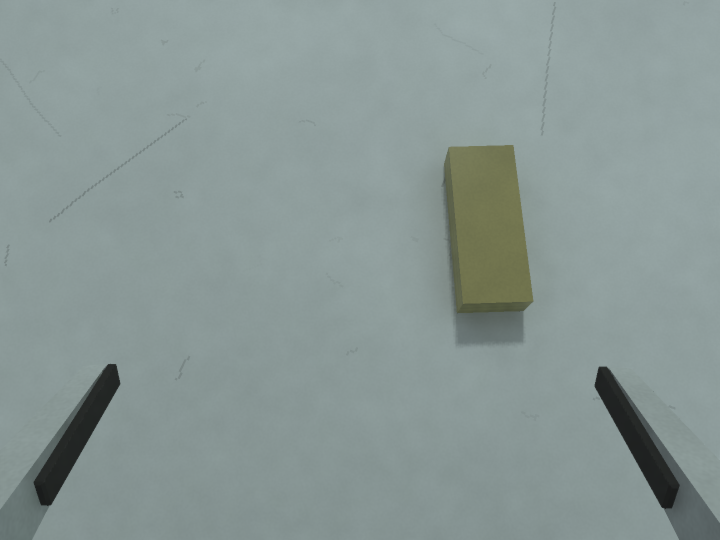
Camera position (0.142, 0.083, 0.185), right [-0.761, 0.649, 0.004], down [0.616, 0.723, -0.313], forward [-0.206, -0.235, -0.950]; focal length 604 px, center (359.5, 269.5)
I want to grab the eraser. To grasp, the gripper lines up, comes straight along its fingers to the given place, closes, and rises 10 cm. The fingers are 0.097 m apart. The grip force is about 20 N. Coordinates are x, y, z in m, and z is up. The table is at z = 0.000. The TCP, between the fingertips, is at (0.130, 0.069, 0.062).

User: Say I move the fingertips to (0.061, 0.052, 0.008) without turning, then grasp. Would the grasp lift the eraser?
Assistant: Yes.
